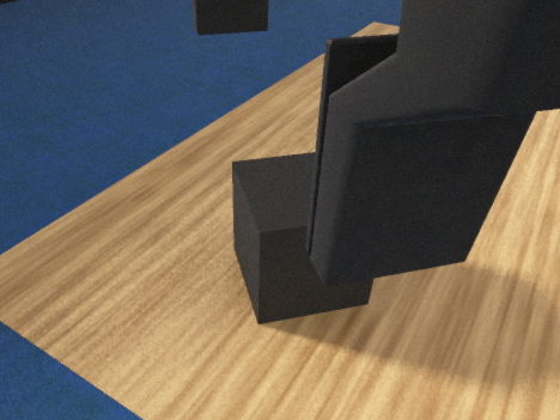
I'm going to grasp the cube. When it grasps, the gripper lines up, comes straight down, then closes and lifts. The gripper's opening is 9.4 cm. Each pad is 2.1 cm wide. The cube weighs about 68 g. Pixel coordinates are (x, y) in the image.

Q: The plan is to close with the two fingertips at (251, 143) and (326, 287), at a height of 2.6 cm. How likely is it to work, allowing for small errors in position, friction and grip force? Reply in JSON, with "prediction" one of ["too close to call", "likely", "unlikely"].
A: {"prediction": "likely"}
